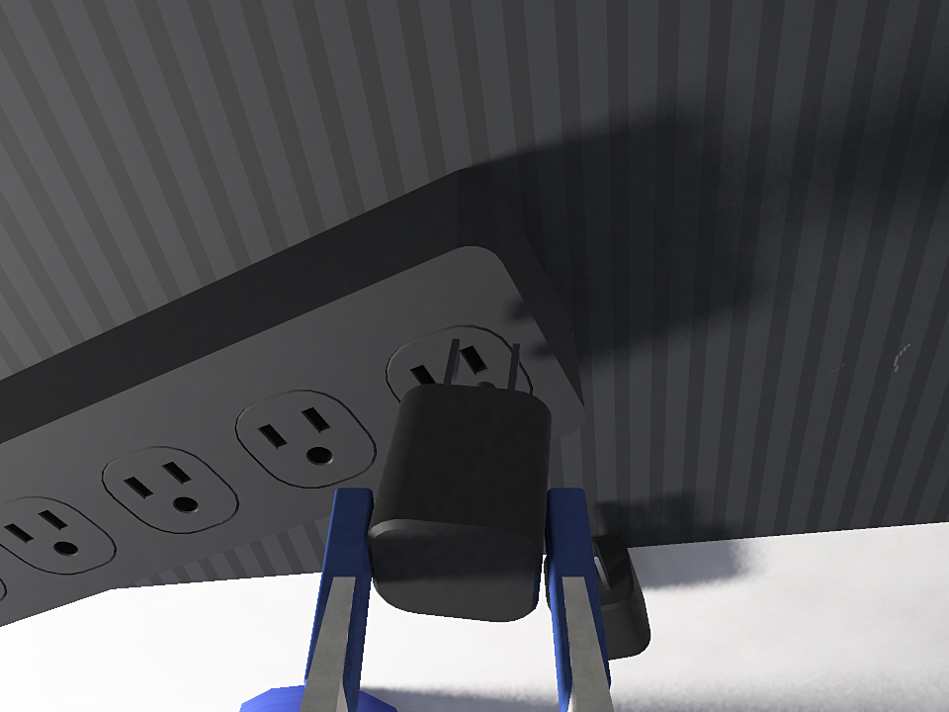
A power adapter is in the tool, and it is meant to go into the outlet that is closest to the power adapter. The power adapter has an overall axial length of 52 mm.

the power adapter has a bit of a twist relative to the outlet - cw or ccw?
cw
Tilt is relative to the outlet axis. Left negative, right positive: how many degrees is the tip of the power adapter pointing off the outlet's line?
7.1°
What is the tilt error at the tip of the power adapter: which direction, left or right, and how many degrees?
Right, 7.1°
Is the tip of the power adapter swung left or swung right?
It's swung right.
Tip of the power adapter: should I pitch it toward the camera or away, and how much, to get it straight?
Away, 3.2°
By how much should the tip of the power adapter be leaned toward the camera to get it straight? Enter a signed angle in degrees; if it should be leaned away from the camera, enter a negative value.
-3.2°
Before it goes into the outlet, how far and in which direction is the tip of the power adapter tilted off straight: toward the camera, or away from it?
3.2° toward the camera
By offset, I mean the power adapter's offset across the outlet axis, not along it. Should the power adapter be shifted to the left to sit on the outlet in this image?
Yes
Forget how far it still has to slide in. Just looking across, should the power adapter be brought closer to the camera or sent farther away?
farther away
